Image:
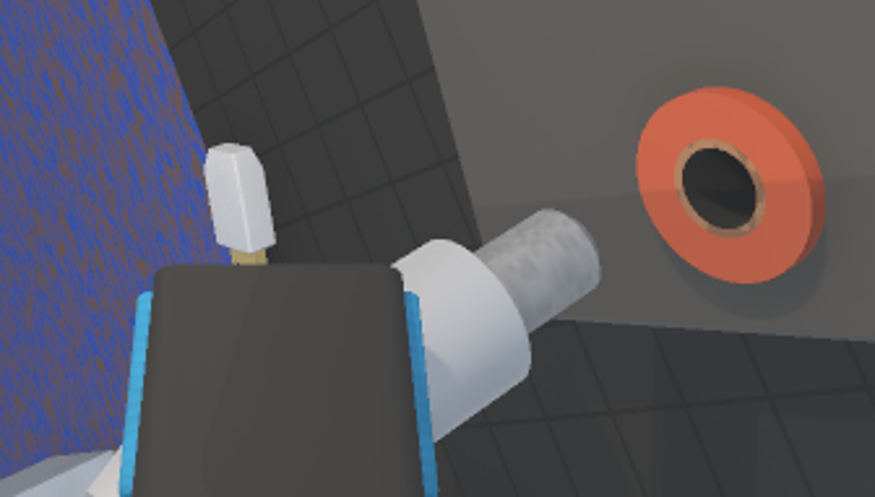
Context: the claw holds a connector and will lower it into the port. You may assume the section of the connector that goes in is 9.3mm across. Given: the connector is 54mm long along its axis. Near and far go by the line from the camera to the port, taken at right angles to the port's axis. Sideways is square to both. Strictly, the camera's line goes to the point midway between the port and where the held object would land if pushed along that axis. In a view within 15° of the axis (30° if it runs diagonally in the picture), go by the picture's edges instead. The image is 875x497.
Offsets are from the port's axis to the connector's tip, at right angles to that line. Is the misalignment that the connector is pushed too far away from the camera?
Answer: No

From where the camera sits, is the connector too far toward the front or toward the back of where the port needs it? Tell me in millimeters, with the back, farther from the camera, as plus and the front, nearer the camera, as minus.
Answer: -2.7 mm

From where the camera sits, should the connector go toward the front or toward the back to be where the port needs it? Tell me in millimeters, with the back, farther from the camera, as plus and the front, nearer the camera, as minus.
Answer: +2.7 mm

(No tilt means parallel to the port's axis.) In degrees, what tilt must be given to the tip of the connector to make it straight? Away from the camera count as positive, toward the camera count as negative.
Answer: +11°

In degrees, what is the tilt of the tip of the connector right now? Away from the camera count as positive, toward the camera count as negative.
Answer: -11°

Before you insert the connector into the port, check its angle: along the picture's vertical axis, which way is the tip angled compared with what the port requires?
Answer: Up

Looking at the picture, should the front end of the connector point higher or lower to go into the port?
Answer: lower

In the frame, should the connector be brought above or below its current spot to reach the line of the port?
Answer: Below

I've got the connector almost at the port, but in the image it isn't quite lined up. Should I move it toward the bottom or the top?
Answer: bottom

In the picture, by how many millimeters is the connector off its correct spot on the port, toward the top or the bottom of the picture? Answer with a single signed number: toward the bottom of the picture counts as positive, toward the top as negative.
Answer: -1.5 mm
